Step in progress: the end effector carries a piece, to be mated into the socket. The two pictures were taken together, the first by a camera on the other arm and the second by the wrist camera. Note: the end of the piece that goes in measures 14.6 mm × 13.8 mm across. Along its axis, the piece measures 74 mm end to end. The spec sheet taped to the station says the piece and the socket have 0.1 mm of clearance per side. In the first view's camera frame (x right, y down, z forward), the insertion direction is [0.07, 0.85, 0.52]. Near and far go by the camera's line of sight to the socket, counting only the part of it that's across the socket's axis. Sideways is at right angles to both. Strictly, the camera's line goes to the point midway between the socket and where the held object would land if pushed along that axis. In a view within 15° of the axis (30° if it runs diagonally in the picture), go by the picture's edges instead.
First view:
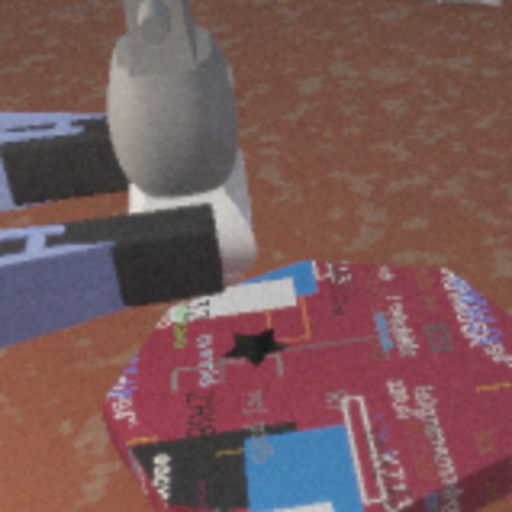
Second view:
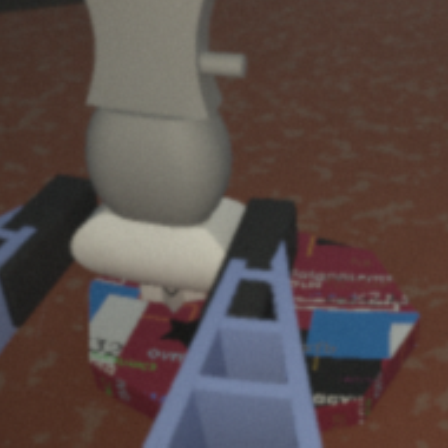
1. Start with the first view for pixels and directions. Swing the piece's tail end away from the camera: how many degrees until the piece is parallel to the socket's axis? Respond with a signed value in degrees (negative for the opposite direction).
1.0
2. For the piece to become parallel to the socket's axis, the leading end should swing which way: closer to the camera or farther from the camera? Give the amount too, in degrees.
closer, 1.0 degrees
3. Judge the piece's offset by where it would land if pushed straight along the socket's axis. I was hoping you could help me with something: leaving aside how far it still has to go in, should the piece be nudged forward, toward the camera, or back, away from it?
back
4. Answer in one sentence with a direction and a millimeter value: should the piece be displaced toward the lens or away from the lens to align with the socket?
It should be displaced 1.1 mm away from the lens.
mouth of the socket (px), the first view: x=255, y=346
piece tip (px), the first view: x=201, y=278
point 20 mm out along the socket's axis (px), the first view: x=242, y=265
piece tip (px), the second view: x=173, y=294
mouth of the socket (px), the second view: x=187, y=331
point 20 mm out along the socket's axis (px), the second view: x=177, y=271
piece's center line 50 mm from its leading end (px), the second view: x=154, y=98
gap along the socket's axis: 19.2 mm
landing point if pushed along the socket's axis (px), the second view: x=184, y=352
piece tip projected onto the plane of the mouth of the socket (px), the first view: x=215, y=356
